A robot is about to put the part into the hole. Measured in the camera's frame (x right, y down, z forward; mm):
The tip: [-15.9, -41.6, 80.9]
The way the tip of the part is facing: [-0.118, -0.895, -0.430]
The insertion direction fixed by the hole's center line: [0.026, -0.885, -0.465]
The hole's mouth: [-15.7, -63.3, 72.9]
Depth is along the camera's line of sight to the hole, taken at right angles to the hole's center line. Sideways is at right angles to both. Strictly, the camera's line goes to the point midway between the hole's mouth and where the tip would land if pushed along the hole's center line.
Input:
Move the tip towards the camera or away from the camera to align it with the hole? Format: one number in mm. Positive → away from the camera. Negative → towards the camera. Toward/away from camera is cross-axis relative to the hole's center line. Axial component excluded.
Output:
3
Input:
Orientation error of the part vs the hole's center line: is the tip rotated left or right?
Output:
Left
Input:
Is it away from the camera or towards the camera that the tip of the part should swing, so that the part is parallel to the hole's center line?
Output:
Towards
